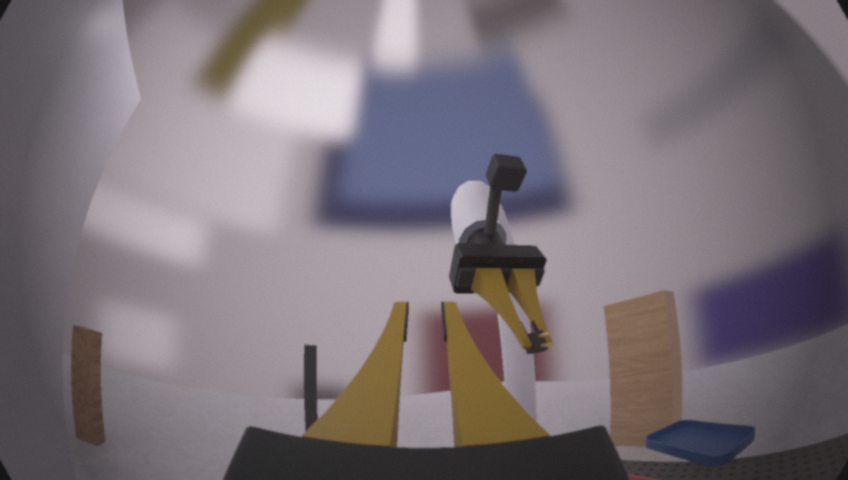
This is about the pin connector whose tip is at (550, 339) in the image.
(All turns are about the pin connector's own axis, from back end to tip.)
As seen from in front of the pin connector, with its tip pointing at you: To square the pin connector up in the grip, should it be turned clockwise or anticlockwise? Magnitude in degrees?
clockwise, 11°

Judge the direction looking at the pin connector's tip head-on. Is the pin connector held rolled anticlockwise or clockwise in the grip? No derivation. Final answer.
anticlockwise

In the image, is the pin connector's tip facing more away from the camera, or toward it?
toward
